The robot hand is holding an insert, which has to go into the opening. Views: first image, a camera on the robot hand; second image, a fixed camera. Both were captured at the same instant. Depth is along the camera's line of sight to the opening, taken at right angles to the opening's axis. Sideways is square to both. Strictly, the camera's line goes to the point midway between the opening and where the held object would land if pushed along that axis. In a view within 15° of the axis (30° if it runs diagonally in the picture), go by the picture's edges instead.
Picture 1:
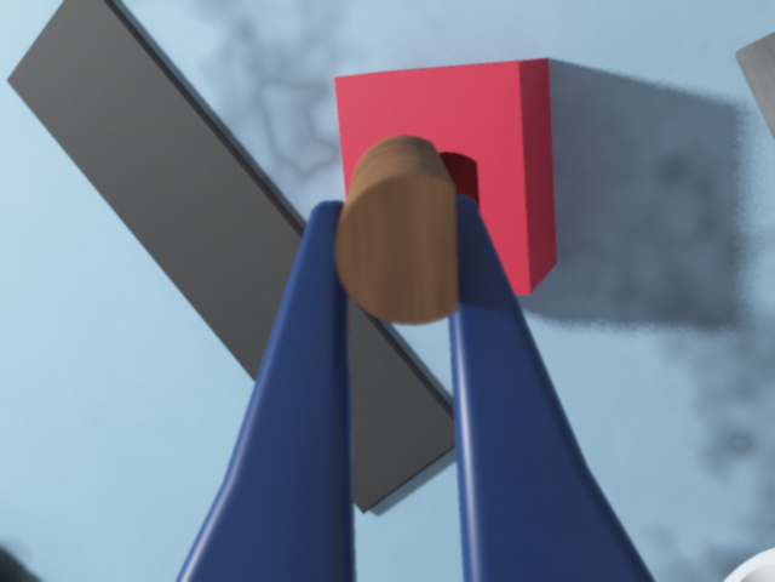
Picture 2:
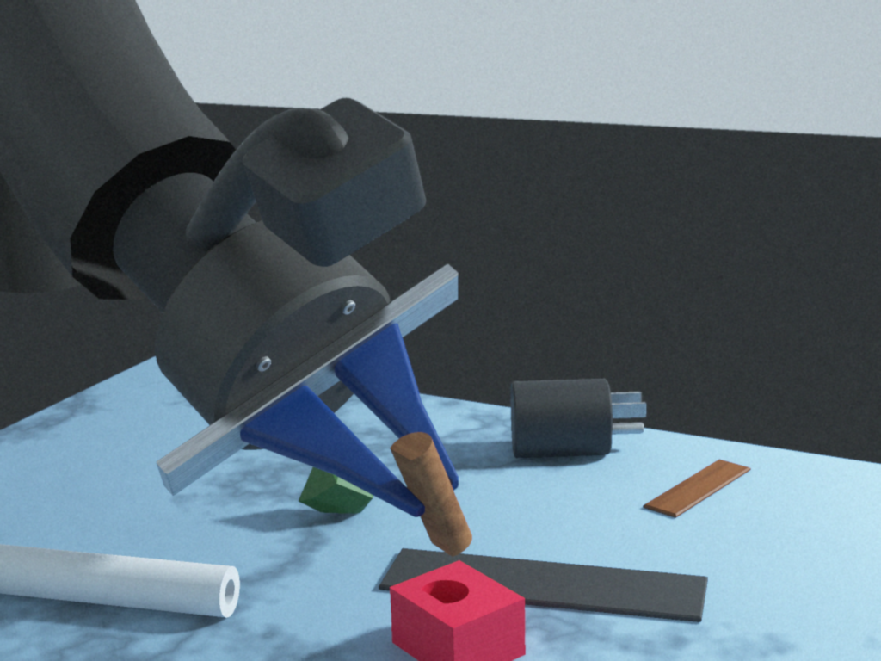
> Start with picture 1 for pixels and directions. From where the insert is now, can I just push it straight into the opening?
No. Swing the insert's tail end 9° toward the top of the picture and 19° to the far side, pivoting on its tip. Roll it 2° counterclockwise, as seen from its tail end. Shift the insert 5 mm toward the bottom of the picture and 3 mm to the far side. Then push it straight in.
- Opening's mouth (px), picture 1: (448, 204)
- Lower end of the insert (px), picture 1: (404, 188)
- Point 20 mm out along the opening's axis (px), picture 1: (402, 230)
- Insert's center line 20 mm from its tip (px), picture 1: (407, 214)
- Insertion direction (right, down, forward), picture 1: [0.36, -0.25, 0.90]
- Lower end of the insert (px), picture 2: (451, 542)
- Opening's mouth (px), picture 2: (444, 591)
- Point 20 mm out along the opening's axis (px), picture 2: (442, 535)
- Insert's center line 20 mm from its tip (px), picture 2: (430, 494)
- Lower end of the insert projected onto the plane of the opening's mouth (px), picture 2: (453, 598)
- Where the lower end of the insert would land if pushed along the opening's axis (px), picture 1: (450, 167)
